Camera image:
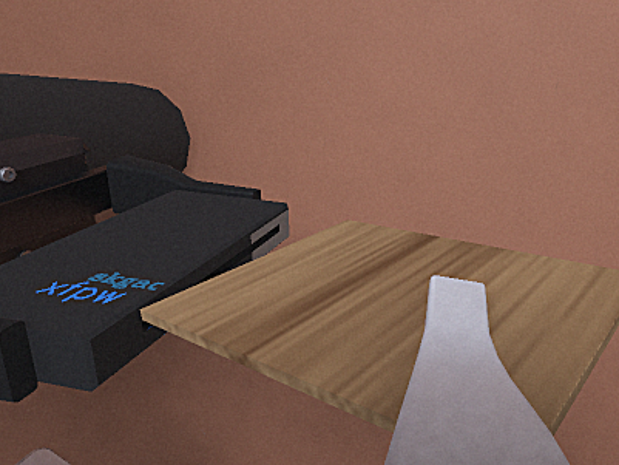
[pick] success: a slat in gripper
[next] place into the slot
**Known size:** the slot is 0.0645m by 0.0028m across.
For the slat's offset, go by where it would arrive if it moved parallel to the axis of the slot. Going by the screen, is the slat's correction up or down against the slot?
The correction is down on the screen.
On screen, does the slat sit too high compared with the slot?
Yes
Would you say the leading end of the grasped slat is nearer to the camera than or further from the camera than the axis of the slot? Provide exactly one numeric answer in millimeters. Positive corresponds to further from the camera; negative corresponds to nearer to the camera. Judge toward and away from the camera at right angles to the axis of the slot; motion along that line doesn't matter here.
-13
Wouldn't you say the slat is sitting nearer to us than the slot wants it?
Yes
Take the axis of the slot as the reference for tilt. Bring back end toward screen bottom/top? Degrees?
Toward screen top, 5°
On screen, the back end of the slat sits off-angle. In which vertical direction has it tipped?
Down
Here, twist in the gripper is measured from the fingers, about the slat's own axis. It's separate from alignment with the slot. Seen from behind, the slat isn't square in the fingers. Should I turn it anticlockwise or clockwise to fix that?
clockwise
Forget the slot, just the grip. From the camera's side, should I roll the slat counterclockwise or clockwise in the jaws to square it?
clockwise
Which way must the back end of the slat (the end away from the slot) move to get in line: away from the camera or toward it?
Away from the camera
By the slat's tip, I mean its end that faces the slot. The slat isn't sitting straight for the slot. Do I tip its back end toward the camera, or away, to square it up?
Away
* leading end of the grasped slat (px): [263, 260]
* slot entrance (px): [224, 268]
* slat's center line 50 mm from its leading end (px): [412, 300]
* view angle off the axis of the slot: 58°
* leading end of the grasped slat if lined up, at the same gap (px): [282, 276]
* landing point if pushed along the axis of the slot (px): [200, 251]
